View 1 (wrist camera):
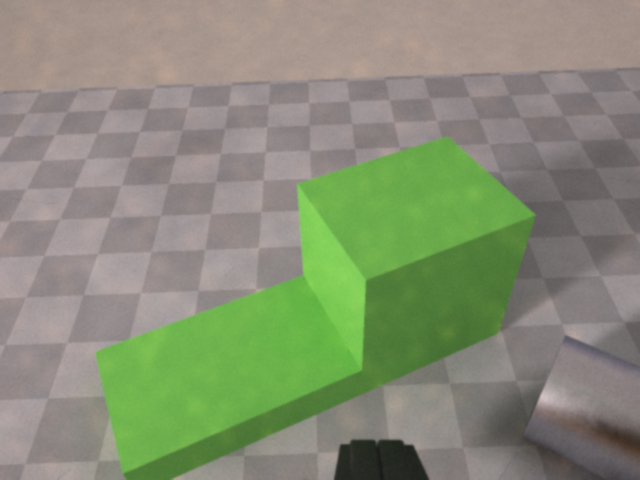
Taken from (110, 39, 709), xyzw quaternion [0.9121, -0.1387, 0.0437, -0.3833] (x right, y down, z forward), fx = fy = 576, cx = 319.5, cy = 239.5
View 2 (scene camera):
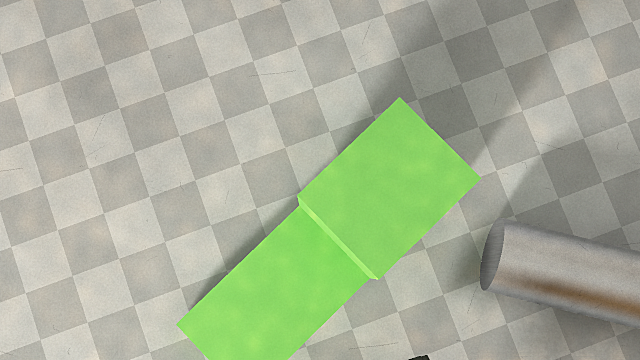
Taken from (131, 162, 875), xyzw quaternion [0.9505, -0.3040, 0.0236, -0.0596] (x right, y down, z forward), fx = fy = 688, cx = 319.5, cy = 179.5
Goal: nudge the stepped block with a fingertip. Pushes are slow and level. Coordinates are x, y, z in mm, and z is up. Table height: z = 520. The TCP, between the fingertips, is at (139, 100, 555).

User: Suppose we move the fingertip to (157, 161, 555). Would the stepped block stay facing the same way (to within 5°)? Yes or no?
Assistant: Yes
